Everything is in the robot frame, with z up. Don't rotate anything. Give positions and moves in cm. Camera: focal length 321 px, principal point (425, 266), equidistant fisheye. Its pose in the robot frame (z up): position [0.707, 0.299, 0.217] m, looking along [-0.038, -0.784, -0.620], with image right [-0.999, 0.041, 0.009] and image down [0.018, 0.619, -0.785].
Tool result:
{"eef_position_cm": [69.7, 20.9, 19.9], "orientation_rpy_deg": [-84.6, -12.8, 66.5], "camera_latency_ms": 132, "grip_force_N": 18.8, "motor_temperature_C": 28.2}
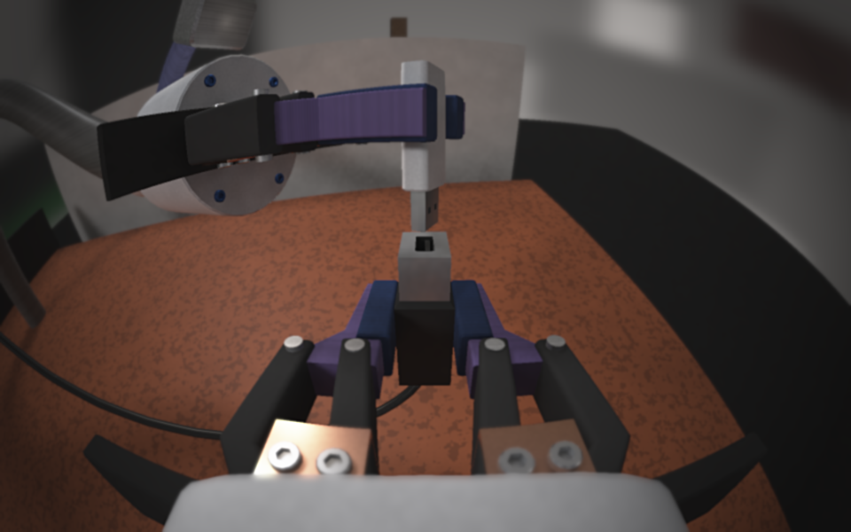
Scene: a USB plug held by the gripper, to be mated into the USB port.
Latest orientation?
[-84.6, -12.8, 66.5]

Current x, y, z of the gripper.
[69.7, 20.9, 19.9]
